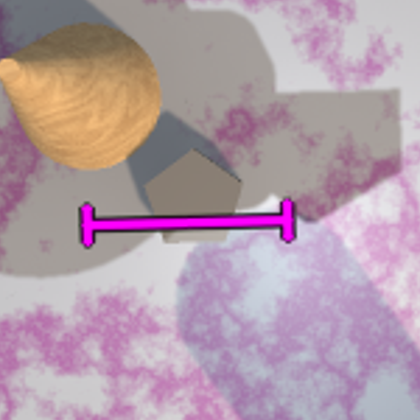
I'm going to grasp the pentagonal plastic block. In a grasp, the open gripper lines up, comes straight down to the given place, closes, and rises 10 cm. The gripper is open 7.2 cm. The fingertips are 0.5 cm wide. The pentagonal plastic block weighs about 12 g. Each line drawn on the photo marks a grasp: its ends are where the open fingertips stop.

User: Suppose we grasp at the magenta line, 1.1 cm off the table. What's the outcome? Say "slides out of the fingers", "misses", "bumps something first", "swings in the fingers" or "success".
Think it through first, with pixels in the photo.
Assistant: Open fingertips: (87, 225) and (287, 220)
Way in: clear.
The fingers overlap it by 0.7 cm from their tips.
Width at the pads: 2.6 cm
Once gripped, the pads press on it about 20° from head-on.
Weight: about 12 g
Center of mass: (194, 198), 0.8 cm horizontally from the middle of where it's gripped
The pads can hold that.
Answer: success
